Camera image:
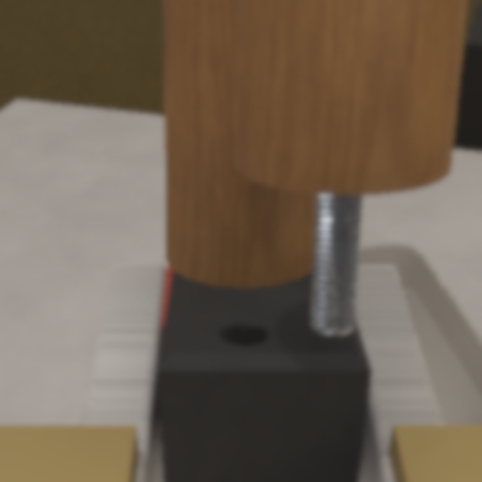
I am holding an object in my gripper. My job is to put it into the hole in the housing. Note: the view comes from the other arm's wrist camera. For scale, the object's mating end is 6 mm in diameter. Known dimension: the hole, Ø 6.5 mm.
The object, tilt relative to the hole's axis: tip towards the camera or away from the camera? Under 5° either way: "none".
none

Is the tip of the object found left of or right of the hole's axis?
right

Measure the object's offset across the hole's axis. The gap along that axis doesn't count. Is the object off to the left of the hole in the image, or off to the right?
It's off to the right.

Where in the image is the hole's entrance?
(245, 333)

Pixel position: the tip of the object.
(332, 326)

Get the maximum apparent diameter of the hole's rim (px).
47

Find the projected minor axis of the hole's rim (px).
22

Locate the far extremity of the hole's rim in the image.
(246, 322)

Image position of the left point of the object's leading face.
(311, 326)

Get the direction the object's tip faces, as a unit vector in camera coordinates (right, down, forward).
[0.01, 0.84, 0.55]

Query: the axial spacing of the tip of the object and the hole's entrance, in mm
1.8

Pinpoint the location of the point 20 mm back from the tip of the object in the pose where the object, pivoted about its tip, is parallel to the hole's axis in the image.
(345, 178)

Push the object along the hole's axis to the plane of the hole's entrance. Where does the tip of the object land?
(331, 338)

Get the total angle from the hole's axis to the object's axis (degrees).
1
